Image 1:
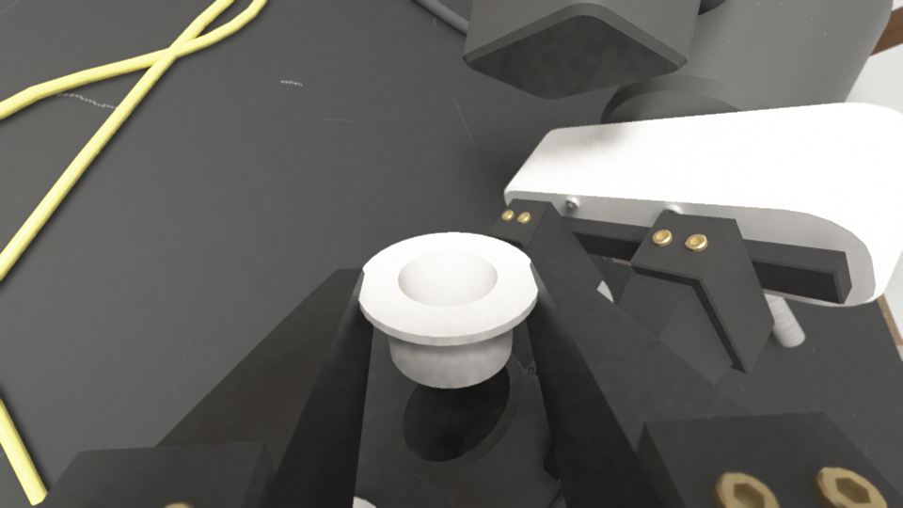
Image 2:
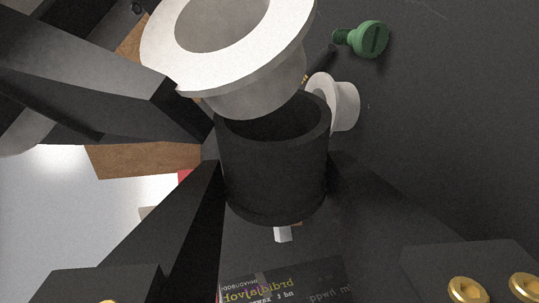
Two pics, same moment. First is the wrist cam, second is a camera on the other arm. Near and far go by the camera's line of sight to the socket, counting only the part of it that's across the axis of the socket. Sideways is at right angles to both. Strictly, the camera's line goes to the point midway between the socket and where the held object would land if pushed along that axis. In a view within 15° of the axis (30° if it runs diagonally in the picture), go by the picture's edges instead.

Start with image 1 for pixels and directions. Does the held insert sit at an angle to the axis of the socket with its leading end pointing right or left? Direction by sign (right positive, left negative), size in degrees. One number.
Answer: -26
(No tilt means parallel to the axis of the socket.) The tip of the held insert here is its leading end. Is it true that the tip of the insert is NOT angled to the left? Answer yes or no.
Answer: no
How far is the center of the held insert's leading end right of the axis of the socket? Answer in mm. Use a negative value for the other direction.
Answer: 8
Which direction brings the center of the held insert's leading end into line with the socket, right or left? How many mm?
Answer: Left, 8 mm
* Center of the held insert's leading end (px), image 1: [450, 341]
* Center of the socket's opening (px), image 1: [454, 400]
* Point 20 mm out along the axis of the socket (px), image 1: [408, 350]
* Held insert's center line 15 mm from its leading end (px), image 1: [448, 286]
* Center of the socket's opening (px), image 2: [272, 112]
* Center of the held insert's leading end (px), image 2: [252, 73]
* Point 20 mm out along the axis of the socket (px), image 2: [269, 47]
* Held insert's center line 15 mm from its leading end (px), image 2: [226, 23]
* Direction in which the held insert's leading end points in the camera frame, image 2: [0.30, 0.41, 0.86]
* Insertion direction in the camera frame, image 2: [0.04, 0.77, 0.63]
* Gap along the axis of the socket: 16 mm
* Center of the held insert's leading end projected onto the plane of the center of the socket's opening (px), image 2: [257, 127]
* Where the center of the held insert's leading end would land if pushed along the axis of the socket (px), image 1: [485, 383]
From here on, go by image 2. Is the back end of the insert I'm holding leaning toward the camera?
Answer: Yes.
